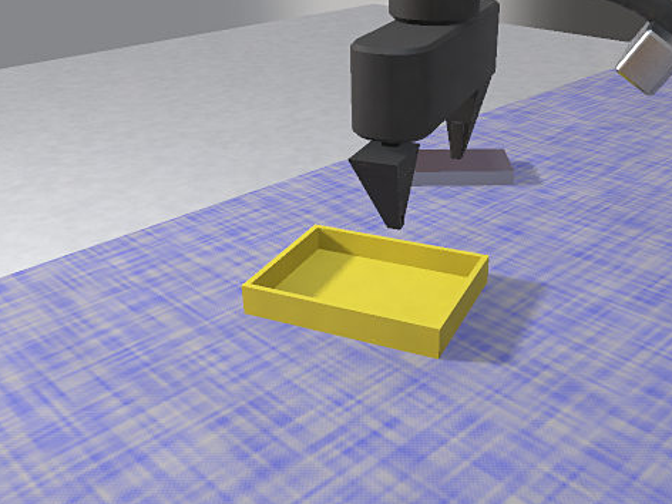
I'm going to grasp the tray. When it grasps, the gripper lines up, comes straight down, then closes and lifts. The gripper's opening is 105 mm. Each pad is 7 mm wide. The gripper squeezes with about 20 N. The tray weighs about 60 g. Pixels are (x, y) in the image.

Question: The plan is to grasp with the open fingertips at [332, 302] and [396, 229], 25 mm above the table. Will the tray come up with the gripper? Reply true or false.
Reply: false
